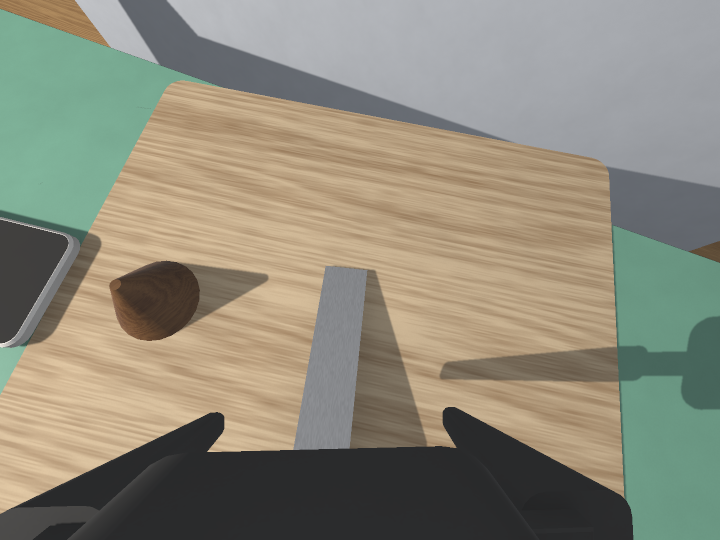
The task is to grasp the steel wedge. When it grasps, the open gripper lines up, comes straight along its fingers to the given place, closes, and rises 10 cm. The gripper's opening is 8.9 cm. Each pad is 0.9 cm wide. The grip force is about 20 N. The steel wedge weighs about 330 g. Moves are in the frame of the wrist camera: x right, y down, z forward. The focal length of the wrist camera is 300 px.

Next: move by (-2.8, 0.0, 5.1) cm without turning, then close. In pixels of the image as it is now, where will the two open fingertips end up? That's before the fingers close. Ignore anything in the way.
(214, 377) and (369, 374)

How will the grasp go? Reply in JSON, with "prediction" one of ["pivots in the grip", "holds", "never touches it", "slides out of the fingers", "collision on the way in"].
{"prediction": "holds"}

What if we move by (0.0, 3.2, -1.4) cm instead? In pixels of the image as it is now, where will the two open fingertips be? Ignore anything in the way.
(206, 531) and (452, 523)

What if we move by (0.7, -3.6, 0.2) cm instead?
(244, 333) and (457, 330)
